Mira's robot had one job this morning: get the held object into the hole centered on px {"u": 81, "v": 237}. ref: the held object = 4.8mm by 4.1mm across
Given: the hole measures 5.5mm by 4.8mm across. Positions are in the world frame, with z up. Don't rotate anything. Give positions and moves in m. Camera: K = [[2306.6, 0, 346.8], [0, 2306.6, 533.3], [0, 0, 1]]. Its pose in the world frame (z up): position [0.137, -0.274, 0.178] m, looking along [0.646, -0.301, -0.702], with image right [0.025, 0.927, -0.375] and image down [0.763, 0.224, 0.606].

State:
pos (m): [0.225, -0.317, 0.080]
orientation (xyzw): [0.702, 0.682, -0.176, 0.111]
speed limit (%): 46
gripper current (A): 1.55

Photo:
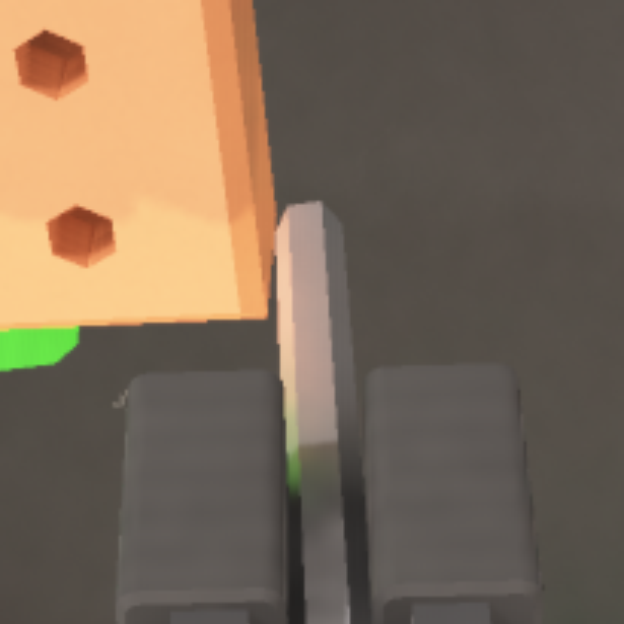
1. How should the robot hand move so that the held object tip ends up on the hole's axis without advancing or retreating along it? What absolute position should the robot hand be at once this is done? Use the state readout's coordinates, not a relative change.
[0.228, -0.333, 0.086]
